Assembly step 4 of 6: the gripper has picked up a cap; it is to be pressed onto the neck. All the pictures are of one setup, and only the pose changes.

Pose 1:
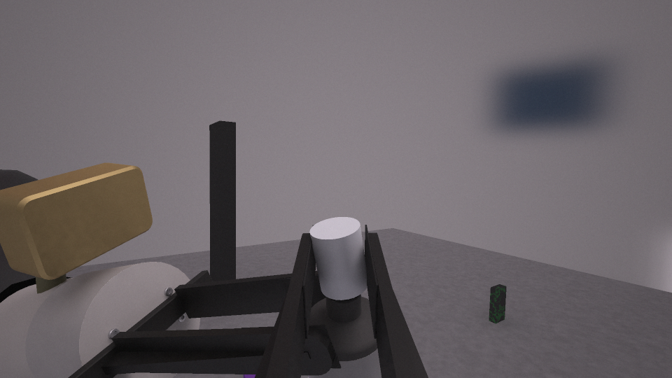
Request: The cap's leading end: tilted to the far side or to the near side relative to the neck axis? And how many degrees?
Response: near side, 1°

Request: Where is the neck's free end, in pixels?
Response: (343, 291)

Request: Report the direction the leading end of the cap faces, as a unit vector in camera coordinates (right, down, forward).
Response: [0.15, 0.94, 0.30]

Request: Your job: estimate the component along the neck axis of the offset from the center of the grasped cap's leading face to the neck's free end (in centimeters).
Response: 0.40 cm

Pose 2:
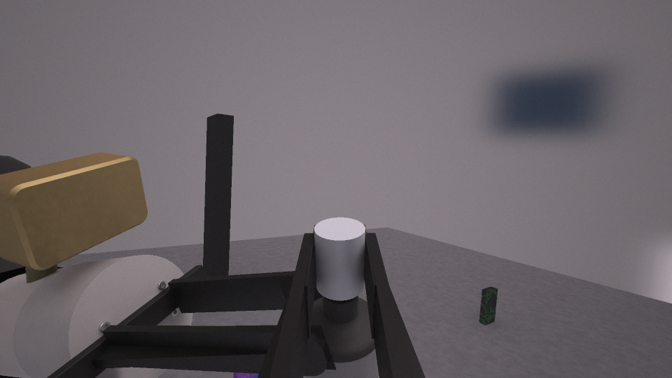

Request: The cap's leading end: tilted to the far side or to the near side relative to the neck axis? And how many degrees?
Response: 0°

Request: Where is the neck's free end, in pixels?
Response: (340, 291)

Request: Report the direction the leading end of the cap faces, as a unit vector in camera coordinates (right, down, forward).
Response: [0.01, 0.94, 0.34]

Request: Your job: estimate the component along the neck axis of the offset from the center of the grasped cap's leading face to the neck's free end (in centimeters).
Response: 0.28 cm

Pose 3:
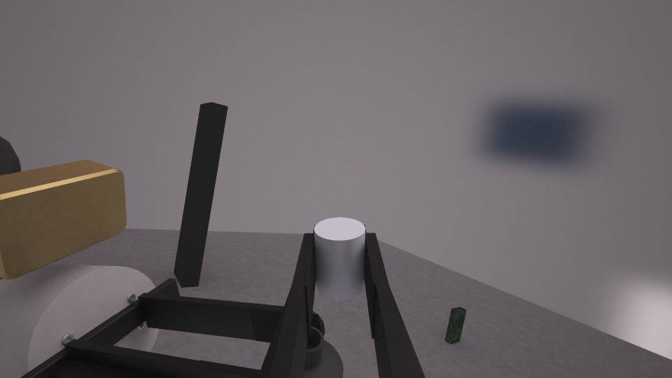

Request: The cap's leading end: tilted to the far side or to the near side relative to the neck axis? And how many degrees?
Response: far side, 1°

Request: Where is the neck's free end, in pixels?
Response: (306, 338)

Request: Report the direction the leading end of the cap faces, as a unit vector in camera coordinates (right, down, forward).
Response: [0.01, 0.94, 0.34]

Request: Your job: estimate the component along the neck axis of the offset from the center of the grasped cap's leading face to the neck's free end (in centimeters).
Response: 2.43 cm

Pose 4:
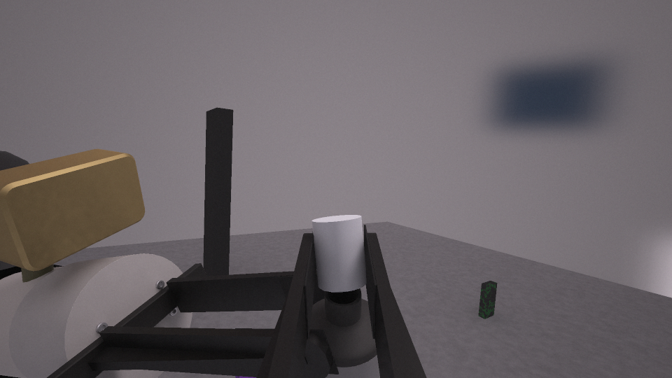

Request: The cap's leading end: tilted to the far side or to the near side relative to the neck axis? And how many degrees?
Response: near side, 19°

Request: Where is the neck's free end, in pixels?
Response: (343, 293)

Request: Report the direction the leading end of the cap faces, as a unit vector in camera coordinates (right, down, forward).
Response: [0.09, 1.00, 0.02]

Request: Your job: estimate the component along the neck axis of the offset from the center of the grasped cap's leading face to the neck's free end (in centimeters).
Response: 0.45 cm

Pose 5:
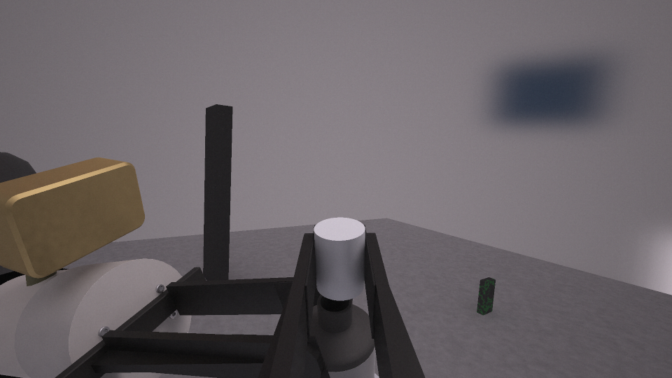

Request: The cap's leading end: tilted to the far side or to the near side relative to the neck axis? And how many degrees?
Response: near side, 2°

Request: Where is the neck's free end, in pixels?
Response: (334, 301)

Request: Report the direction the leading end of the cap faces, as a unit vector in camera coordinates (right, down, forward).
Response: [0.02, 0.94, 0.34]

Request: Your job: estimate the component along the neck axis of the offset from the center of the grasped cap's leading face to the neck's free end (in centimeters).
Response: 0.76 cm
